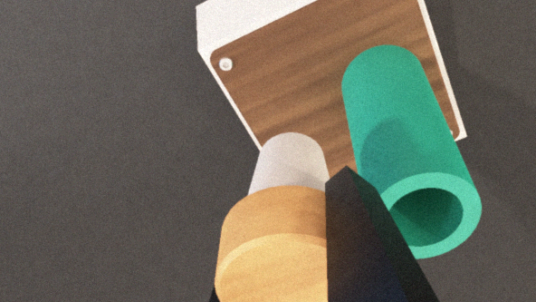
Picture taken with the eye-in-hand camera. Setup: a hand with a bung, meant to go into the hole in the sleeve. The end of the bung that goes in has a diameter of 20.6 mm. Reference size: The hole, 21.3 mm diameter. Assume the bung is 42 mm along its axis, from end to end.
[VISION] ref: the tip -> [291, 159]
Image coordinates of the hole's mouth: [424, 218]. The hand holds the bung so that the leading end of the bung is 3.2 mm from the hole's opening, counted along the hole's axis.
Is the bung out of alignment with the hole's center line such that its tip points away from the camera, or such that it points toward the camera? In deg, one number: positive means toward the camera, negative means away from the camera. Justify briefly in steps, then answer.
Tip at [291, 159]
30 mm back along its center line: [290, 246]
If it were straight, that would be at [295, 243]
The difference has a component of 2.7 px away from the camera
At about 3.62 px/mm, that's 2.7 / 3.62 = 0.7 mm
Its tail end leans asin(0.7 / 30) = 1° that way, so its tip points toward the camera
=> 1

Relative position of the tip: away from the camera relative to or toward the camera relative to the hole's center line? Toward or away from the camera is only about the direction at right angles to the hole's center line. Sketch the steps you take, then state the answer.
Tip at [291, 159], hole at [424, 218]
Gap along the axis ≈ 3.2 mm
Pushed straight in, it lands at [291, 152]
Its miss has a component of 91.2 px toward the camera
Scale that way ≈ 3.0 px/mm
Offset = 91.2 / 3.0 = 30.4 mm
=> Toward

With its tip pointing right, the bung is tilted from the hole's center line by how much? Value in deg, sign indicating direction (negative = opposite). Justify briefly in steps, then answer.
Tip at [291, 159]
30 mm back along its center line: [290, 246]
If it were straight, that would be at [295, 243]
The difference has a component of 6.1 px left
At about 4.81 px/mm, that's 6.1 / 4.81 = 1.3 mm
Its tail end leans asin(1.3 / 30) = 2° that way, so its tip points right
=> 2
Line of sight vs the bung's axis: 36°
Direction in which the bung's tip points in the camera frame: [0.00, -0.69, 0.73]
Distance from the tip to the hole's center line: 43.2 mm
